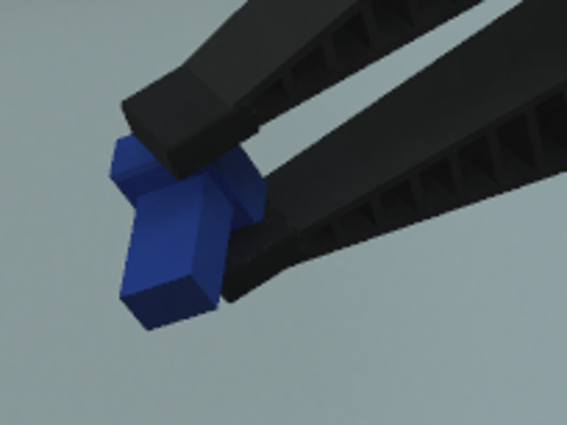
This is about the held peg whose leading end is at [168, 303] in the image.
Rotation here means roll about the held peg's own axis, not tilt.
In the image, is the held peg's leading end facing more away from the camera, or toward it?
Toward
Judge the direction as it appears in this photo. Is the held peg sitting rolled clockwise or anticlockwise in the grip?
Anticlockwise
